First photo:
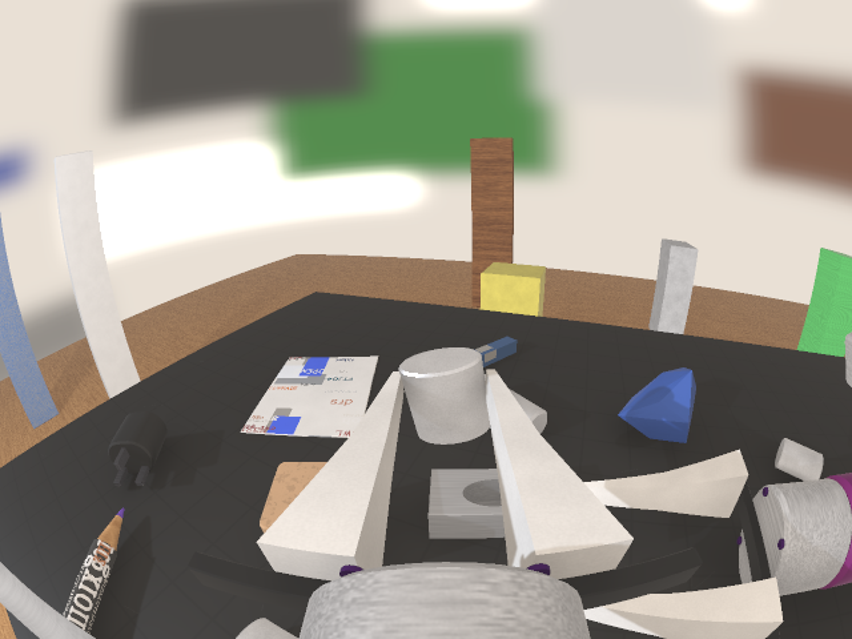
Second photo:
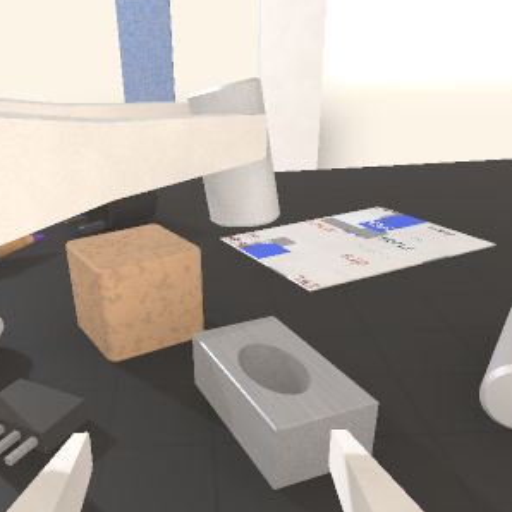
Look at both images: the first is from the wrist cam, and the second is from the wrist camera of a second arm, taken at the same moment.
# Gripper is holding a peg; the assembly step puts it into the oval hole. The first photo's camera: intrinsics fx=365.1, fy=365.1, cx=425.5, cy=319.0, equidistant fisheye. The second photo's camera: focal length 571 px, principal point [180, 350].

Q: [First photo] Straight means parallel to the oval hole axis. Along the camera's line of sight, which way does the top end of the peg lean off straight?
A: Toward the camera
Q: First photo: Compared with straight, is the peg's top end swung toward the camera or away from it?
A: The top end is swung toward the camera.
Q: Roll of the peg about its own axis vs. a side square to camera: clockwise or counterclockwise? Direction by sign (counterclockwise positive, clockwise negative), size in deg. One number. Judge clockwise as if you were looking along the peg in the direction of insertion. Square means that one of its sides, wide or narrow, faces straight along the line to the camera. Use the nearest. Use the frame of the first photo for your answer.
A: -6.4
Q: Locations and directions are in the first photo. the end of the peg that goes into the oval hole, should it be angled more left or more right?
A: left
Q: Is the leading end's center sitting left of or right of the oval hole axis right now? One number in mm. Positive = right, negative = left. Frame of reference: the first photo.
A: -23.0
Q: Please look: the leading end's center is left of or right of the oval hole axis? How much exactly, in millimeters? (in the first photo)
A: 23.0 mm left
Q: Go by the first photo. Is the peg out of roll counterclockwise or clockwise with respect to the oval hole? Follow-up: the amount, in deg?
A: 1.4° counterclockwise
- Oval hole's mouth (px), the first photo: [495, 492]
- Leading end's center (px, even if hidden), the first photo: [454, 430]
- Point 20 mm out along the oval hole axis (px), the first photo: [498, 467]
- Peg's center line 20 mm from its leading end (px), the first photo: [447, 399]
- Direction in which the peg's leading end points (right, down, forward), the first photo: [0.19, 0.87, 0.45]
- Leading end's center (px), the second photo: [244, 218]
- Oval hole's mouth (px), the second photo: [272, 367]
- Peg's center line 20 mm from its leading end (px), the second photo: [233, 157]
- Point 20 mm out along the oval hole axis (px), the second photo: [274, 314]
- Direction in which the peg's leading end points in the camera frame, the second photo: [0.21, 0.90, 0.38]
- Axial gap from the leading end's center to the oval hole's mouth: 45.8 mm
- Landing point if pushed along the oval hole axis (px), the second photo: [244, 338]
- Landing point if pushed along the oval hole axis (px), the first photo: [453, 492]
